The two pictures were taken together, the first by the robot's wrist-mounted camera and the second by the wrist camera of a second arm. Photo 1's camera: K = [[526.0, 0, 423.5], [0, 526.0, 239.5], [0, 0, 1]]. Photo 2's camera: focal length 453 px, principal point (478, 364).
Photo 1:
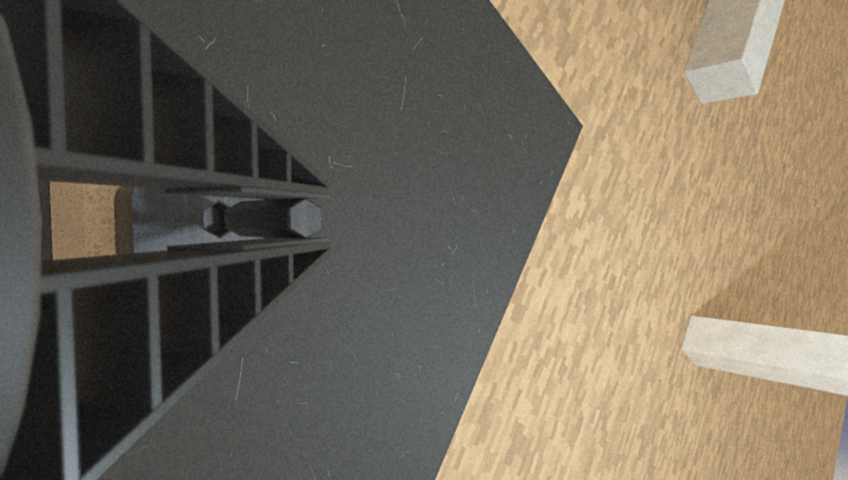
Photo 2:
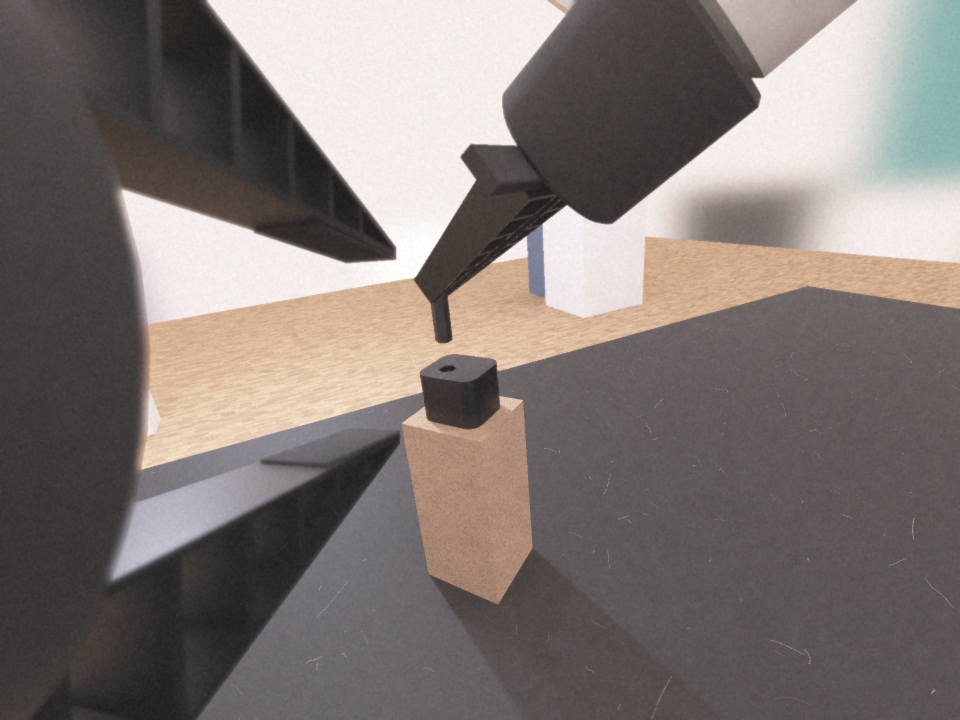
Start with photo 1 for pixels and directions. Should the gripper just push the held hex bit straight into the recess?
Yes. It's lined up and straight, so push it straight in.
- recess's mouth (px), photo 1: (219, 219)
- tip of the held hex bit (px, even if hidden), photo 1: (239, 218)
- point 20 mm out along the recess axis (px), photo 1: (245, 218)
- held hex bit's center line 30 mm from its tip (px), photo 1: (287, 218)
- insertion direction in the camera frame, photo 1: [-0.63, -0.02, 0.77]
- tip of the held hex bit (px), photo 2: (444, 341)
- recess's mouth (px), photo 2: (447, 368)
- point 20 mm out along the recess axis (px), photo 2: (443, 333)
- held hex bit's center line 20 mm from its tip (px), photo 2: (439, 304)
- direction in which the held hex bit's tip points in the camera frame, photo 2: [0.09, 0.92, 0.37]
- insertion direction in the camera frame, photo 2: [0.09, 0.92, 0.38]
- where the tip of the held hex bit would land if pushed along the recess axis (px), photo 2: (447, 368)
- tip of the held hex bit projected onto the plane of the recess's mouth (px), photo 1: (219, 219)
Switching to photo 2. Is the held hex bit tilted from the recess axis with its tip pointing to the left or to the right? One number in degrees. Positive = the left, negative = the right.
0
